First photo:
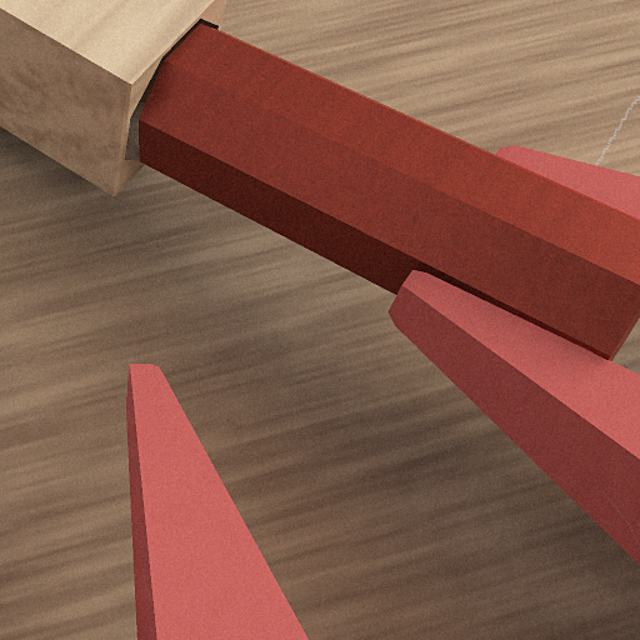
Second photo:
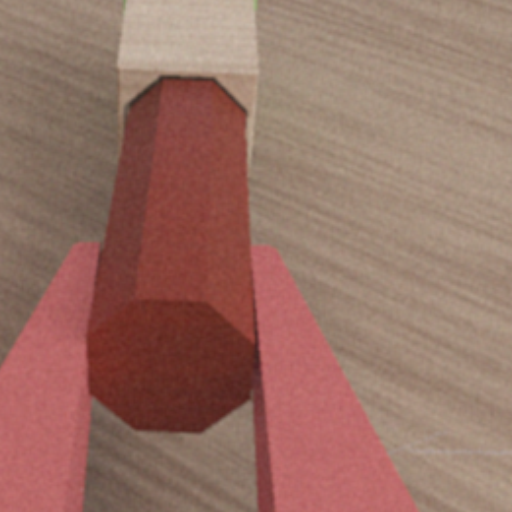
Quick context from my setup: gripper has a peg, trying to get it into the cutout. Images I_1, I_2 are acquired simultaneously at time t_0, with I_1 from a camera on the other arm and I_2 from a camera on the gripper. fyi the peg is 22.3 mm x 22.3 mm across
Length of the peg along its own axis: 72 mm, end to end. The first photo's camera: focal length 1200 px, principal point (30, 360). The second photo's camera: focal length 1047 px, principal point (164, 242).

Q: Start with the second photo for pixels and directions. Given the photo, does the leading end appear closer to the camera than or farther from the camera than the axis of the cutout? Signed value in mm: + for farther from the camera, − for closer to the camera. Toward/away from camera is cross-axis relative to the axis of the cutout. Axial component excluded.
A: 0

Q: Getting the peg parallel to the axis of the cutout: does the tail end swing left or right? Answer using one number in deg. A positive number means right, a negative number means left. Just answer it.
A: 1

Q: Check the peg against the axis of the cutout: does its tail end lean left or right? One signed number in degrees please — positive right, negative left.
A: -1

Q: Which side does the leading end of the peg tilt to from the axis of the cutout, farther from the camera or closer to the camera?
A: farther

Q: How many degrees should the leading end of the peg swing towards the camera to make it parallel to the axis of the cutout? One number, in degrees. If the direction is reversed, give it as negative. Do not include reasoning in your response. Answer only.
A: 7
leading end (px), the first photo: (181, 96)
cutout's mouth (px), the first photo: (171, 92)
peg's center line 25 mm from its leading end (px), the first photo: (322, 164)
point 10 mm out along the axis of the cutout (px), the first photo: (225, 123)
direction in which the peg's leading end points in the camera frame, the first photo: [-0.77, -0.49, 0.40]
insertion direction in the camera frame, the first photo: [-0.79, -0.54, 0.29]
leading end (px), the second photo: (186, 134)
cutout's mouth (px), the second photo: (185, 129)
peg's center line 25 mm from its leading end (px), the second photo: (181, 197)
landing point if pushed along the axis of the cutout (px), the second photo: (186, 129)
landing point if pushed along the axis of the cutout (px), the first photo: (172, 91)

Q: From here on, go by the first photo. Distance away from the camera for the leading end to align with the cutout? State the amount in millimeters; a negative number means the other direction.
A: 0

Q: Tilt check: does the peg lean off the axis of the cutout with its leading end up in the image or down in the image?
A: down
